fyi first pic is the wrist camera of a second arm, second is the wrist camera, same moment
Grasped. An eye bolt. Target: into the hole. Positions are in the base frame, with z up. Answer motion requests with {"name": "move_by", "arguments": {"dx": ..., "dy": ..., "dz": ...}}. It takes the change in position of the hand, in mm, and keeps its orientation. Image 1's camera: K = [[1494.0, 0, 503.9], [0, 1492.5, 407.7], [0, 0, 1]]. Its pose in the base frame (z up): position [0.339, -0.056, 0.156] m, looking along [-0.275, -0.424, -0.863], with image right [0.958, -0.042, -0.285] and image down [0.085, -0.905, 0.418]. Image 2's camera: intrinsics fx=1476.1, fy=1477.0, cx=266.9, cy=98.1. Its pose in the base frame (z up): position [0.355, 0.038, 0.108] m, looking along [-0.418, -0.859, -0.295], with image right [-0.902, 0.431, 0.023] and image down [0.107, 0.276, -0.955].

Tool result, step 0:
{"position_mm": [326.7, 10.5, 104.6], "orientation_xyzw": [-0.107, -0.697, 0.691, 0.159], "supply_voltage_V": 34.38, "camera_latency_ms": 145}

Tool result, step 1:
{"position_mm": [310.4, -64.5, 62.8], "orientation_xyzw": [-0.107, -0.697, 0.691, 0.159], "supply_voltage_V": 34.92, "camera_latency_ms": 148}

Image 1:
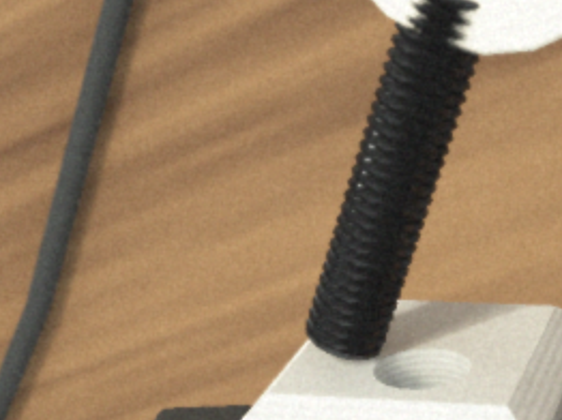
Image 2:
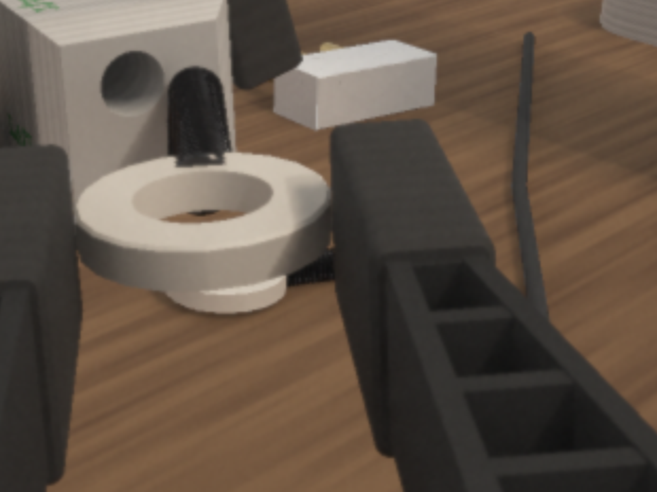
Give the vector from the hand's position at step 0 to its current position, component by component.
[-16.3, -75.0, -41.8]
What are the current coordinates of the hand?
[310.4, -64.5, 62.8]
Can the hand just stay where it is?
{"name": "move_by", "arguments": {"dx": 0.0, "dy": 0.0, "dz": 0.0}}
